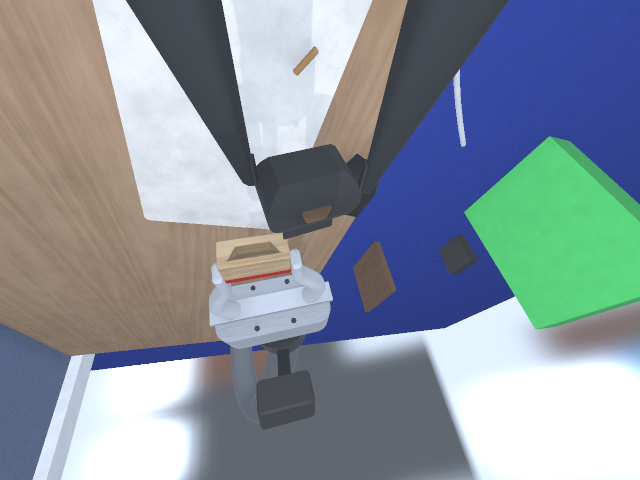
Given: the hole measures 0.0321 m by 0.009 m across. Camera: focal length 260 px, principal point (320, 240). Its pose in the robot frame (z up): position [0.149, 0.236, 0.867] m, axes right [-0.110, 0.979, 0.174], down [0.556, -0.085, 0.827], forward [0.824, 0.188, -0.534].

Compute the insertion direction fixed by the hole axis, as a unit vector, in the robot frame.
[1.00, 0.04, -0.05]
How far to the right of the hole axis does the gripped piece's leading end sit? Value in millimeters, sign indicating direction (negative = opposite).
33.3
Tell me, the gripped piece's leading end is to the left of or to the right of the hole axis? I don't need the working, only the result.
right
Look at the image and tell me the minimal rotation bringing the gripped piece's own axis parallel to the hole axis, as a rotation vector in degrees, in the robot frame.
[0, 0, -1]
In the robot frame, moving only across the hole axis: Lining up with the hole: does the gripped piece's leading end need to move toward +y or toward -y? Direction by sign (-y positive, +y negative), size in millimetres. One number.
33.3
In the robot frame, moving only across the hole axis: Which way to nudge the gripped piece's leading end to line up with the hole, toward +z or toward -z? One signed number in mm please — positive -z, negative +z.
-6.5
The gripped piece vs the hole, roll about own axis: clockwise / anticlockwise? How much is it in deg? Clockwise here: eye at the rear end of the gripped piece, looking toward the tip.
anticlockwise, 8.0°
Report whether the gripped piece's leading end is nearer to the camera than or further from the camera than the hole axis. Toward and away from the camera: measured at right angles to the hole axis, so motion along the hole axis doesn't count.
further
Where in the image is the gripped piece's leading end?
(305, 227)
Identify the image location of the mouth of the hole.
(253, 249)
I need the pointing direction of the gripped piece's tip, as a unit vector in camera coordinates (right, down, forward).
[-0.06, 0.51, 0.86]
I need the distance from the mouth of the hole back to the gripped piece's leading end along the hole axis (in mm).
8.3 mm
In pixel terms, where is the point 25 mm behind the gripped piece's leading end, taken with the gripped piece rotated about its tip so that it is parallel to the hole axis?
(307, 202)
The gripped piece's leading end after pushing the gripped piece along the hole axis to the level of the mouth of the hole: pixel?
(305, 234)
